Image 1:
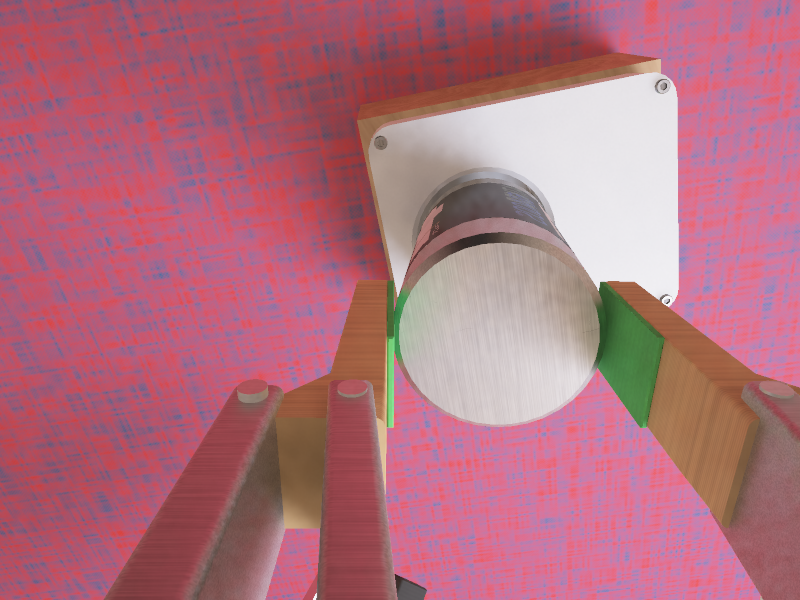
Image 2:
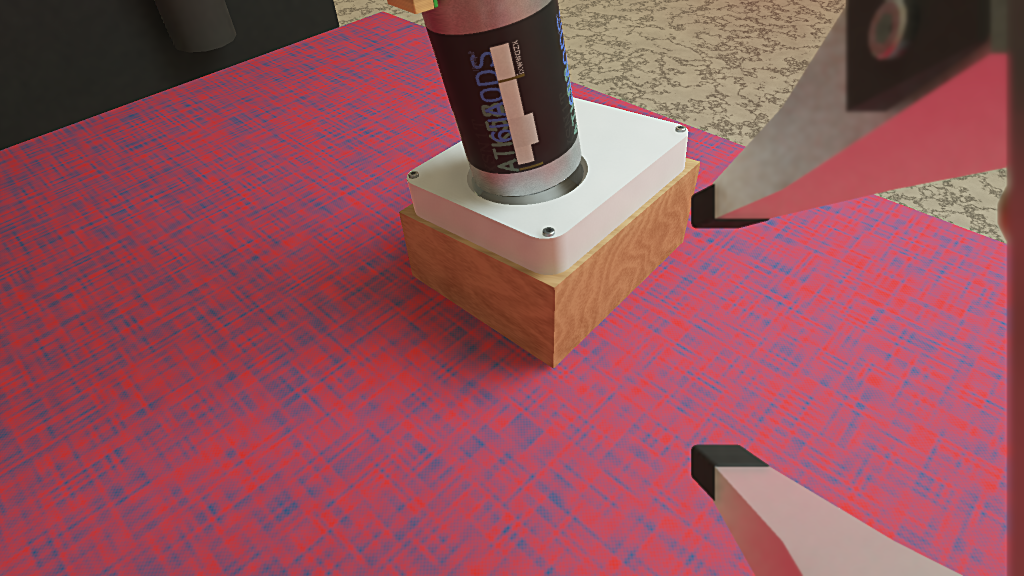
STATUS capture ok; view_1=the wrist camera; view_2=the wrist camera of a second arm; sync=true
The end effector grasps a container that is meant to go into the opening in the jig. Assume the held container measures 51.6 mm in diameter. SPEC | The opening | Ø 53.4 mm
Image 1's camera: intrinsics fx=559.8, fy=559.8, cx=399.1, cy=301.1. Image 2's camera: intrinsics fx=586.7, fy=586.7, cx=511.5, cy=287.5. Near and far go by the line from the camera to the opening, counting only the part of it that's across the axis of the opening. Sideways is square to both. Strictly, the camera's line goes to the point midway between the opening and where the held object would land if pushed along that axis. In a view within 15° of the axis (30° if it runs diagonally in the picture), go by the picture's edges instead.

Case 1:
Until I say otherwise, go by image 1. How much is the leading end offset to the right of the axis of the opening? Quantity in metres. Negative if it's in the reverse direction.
0.000
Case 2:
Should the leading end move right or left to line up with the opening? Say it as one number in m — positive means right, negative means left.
0.000
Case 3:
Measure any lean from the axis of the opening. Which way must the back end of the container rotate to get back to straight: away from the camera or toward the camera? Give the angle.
Away from the camera, 5°
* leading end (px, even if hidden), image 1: [484, 243]
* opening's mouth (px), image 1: [483, 240]
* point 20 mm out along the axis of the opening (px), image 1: [492, 254]
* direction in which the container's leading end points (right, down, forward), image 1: [0.11, -0.35, 0.93]
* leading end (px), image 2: [527, 165]
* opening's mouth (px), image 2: [526, 171]
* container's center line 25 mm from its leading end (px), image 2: [515, 118]
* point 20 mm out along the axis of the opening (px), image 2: [523, 132]
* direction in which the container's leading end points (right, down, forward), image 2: [0.21, 0.70, 0.68]
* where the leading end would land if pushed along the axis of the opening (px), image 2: [527, 171]
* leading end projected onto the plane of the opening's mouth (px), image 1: [483, 241]
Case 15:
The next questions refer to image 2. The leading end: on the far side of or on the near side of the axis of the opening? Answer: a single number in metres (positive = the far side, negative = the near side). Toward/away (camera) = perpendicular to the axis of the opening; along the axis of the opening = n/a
-0.001
